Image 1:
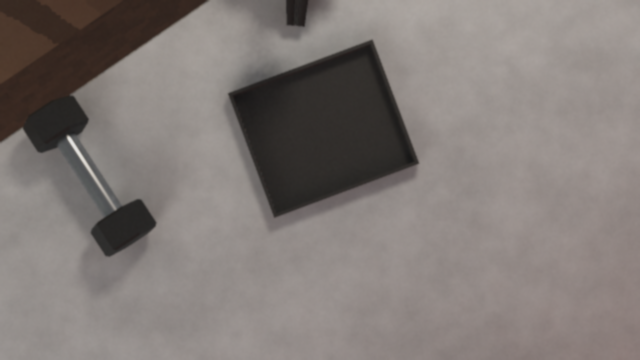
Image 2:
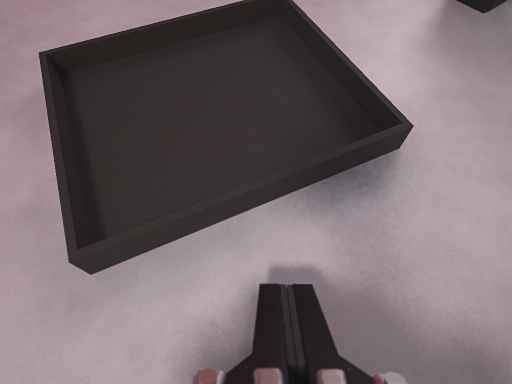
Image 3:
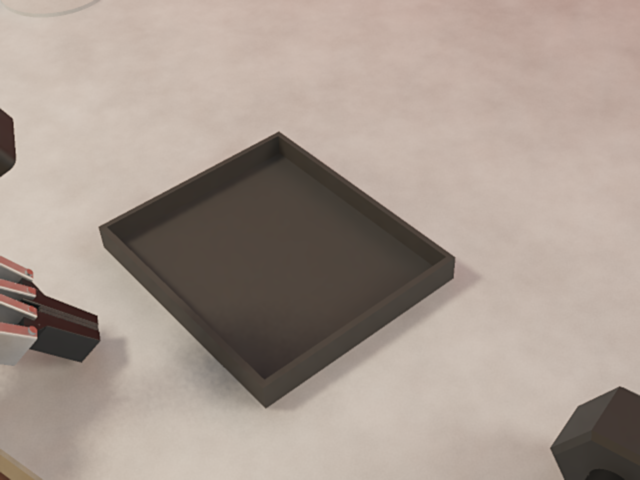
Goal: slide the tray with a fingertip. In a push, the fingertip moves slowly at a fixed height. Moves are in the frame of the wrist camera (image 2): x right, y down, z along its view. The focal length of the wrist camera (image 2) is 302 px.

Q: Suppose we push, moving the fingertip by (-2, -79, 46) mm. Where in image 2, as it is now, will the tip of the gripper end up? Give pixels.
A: (273, 130)

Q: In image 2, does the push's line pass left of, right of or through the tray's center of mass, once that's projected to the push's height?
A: Right of it

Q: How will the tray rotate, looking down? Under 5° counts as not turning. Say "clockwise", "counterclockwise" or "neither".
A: counterclockwise
